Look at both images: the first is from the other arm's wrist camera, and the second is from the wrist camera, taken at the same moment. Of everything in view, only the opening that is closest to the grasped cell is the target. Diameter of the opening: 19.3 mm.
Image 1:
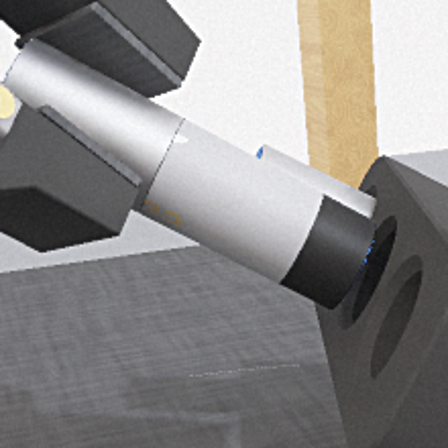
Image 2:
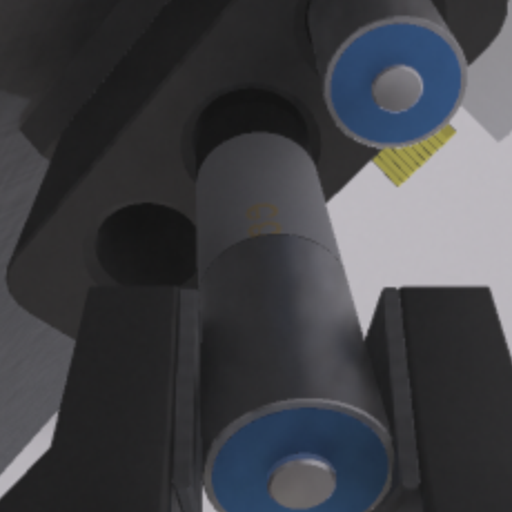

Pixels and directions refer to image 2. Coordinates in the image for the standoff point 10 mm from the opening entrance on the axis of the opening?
(251, 177)

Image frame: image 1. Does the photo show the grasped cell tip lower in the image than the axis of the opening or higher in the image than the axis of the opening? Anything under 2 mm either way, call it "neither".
neither

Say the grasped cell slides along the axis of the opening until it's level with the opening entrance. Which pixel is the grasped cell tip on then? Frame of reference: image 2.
(251, 145)

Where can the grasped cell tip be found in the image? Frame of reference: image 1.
(353, 266)

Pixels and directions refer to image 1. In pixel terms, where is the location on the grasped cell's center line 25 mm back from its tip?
(230, 201)

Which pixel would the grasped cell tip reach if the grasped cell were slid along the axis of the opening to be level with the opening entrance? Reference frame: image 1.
(366, 272)

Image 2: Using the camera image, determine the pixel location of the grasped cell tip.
(252, 153)

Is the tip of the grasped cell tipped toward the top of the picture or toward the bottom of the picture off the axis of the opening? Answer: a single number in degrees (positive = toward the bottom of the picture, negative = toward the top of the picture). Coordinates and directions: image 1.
2

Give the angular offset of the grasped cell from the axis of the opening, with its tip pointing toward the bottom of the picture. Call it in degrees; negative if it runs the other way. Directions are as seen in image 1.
2

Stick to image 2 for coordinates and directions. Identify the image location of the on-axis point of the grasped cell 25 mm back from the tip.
(264, 238)

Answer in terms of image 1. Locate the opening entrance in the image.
(367, 272)

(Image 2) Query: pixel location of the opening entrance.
(250, 147)

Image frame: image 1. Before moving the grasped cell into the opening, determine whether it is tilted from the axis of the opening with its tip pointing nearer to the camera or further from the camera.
nearer

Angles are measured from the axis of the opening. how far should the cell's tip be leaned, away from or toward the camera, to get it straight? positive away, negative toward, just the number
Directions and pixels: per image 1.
+2°

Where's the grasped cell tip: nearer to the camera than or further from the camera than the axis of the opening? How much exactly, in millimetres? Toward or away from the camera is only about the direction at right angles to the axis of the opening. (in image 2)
0 mm
